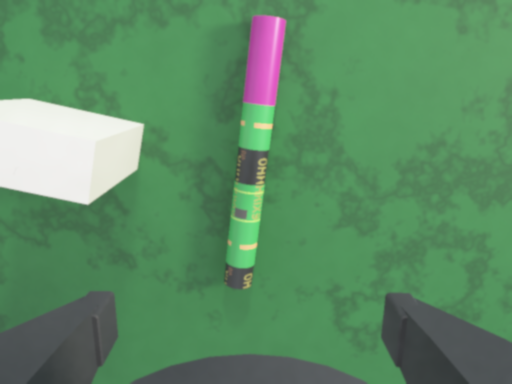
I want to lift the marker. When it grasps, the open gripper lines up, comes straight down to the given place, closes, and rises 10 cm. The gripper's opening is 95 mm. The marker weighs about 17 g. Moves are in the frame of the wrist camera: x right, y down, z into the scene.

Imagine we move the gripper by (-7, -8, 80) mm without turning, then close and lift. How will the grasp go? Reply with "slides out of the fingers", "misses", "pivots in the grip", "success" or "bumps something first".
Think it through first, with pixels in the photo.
Open fingertips: (154, 255) and (323, 256)
Their height above the table: 7 mm
Way in: clear.
The fingers overlap it by 9 mm from their tips.
Width at the pads: 17 mm
Once gripped, the pads press on it head-on.
Weight: about 17 g
Center of mass: (252, 161), 54 mm horizontally from the middle of where it's gripped
The pads can hold that.
Answer: success

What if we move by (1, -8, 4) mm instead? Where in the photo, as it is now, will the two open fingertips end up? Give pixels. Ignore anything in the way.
(122, 290) and (381, 291)

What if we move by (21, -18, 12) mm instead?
(182, 259) and (425, 261)

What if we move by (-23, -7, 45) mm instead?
(101, 269) and (302, 270)
